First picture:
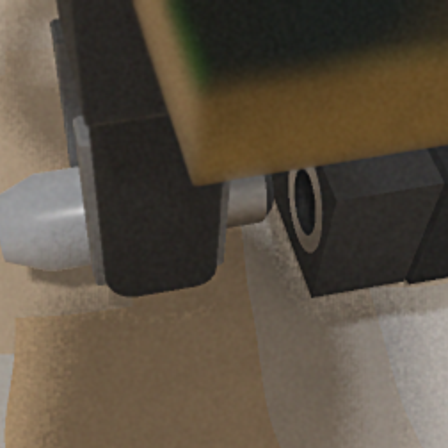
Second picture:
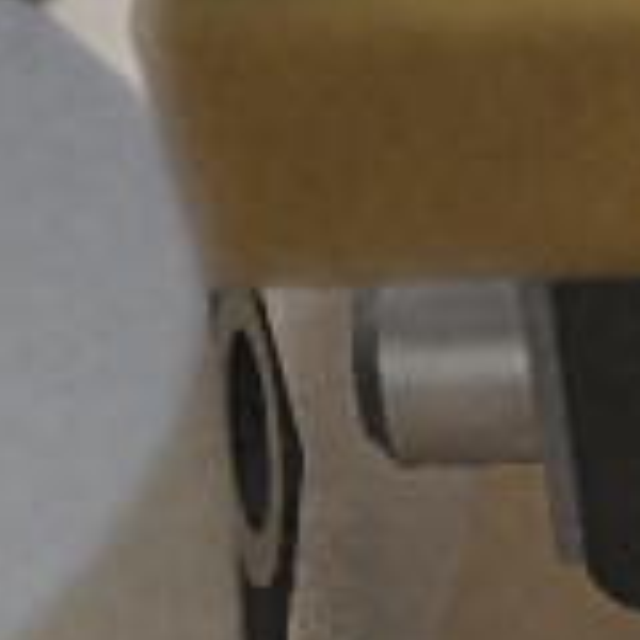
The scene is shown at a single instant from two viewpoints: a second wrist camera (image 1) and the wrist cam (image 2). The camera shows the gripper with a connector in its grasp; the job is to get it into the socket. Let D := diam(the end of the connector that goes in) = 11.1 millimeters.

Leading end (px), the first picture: (266, 186)
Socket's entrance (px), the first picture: (304, 201)
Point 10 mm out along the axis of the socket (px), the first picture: (248, 211)
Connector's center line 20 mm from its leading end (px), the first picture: (148, 206)
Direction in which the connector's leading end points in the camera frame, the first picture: [0.98, -0.19, 0.10]
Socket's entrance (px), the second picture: (248, 432)
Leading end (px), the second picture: (363, 365)
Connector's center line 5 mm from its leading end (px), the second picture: (455, 362)
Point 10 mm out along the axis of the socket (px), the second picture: (426, 425)
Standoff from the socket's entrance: 7.3 mm
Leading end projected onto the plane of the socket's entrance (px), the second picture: (229, 370)
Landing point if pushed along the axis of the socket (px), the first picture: (308, 179)

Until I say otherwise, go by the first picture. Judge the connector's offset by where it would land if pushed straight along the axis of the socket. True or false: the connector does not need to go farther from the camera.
False

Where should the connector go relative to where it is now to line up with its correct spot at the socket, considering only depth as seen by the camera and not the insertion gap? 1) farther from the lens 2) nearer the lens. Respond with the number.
1

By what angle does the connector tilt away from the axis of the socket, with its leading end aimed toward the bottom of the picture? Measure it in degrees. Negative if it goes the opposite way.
0

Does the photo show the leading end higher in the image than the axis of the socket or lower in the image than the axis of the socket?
Higher

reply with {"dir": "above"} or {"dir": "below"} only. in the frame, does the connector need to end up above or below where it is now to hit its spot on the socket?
{"dir": "below"}

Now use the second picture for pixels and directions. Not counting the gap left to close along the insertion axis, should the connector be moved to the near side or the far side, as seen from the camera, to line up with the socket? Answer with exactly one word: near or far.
far

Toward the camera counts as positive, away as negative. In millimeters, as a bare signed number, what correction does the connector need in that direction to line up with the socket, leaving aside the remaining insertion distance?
-3.6
